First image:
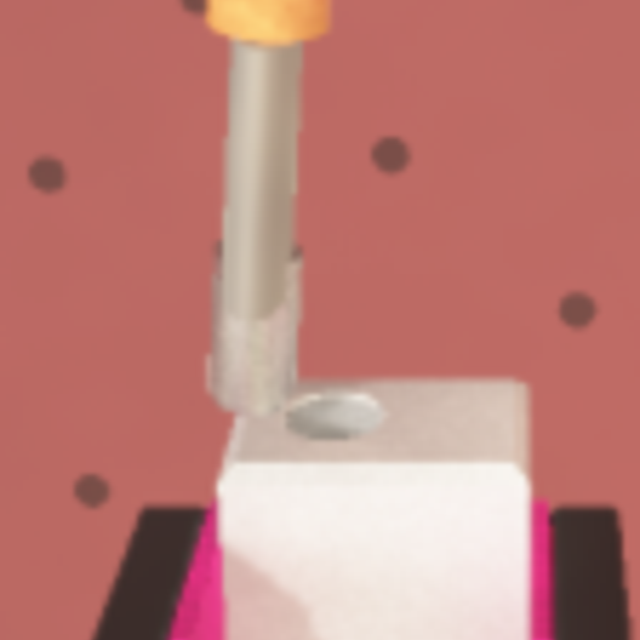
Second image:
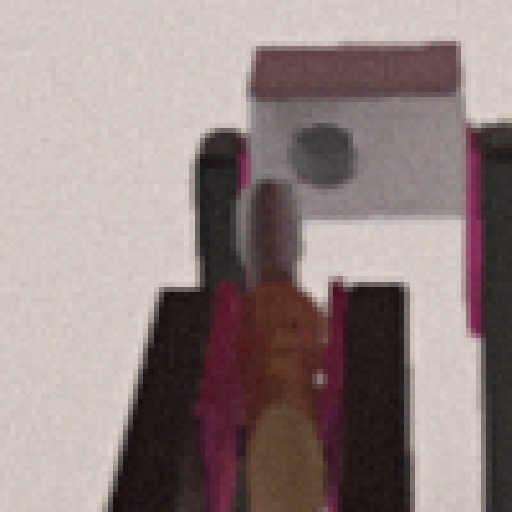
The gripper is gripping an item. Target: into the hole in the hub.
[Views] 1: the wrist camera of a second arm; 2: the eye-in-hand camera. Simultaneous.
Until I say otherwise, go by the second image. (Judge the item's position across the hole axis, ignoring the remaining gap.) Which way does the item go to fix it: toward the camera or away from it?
Toward the camera, 4.8 mm.
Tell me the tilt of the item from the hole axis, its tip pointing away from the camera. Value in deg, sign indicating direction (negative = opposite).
+1
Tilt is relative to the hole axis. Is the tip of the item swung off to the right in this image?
No.
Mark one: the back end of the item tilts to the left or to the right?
right
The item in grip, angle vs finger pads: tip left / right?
left
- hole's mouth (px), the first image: (333, 415)
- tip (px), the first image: (251, 398)
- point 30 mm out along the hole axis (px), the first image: (321, 59)
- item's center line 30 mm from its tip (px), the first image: (267, 31)
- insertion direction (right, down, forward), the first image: [0.00, 0.94, 0.35]
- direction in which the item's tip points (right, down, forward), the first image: [-0.08, 0.93, 0.35]
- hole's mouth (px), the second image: (323, 155)
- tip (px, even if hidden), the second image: (268, 202)
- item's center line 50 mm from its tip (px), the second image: (283, 425)
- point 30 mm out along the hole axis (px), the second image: (313, 268)
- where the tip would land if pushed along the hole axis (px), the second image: (270, 190)
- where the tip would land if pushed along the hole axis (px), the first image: (253, 439)
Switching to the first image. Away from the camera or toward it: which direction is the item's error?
Toward the camera.
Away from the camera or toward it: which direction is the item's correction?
Away from the camera.
